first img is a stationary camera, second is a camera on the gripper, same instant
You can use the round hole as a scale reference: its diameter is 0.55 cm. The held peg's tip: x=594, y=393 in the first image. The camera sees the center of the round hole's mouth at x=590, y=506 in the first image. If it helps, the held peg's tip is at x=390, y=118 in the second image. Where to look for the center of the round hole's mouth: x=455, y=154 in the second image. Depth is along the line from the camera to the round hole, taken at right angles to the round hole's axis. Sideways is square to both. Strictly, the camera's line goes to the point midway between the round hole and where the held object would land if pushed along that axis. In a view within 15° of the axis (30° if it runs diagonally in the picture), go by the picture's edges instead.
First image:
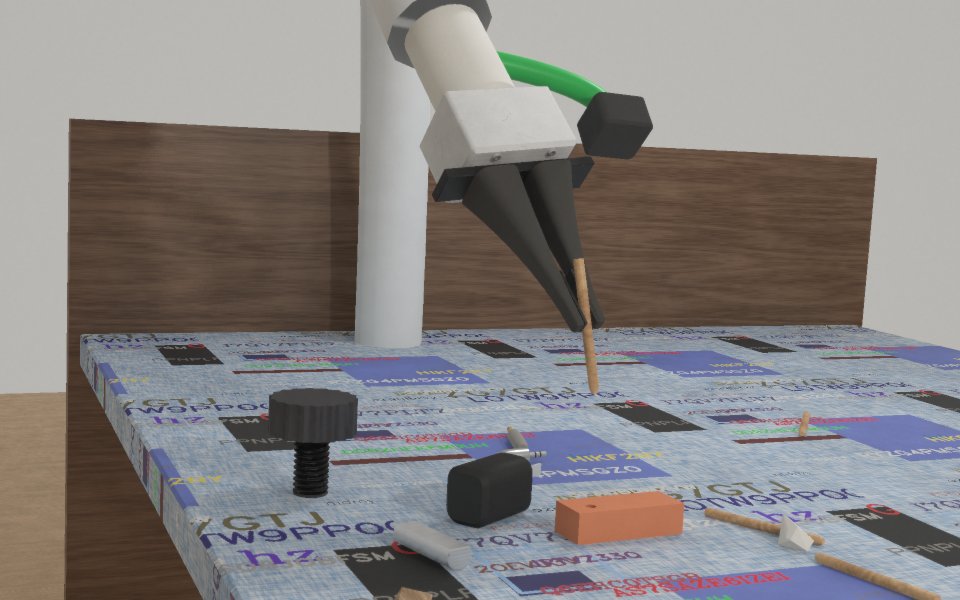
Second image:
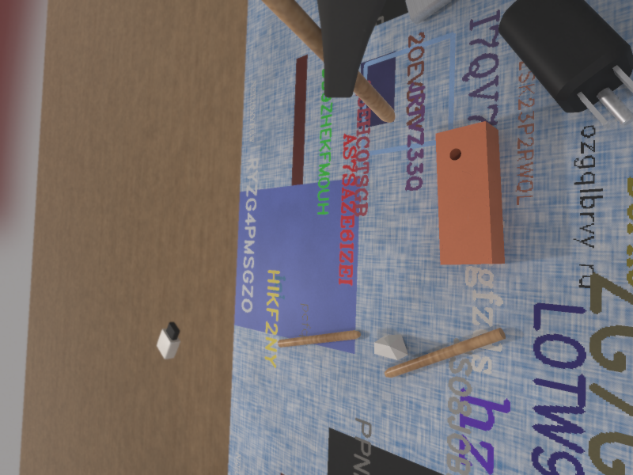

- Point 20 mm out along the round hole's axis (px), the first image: x=593, y=467
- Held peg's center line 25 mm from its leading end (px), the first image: x=588, y=343
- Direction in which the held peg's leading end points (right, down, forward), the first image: [0.12, 0.99, 0.04]
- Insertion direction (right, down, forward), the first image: [-0.05, 0.99, 0.13]
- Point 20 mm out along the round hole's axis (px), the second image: x=435, y=145
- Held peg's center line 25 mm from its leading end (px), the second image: x=358, y=84
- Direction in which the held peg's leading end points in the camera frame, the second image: [0.54, 0.18, 0.82]
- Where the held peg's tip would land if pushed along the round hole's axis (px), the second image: x=459, y=151
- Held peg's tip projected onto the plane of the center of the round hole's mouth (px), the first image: x=587, y=505
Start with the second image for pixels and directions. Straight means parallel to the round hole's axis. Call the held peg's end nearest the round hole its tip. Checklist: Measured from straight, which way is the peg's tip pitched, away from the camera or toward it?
The tip is pitched 4° away from the camera.
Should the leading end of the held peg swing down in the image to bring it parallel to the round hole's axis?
No
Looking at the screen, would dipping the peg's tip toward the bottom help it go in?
No
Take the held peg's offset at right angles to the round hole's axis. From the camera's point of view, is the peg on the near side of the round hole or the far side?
The near side.
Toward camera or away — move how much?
1 mm away from the camera.
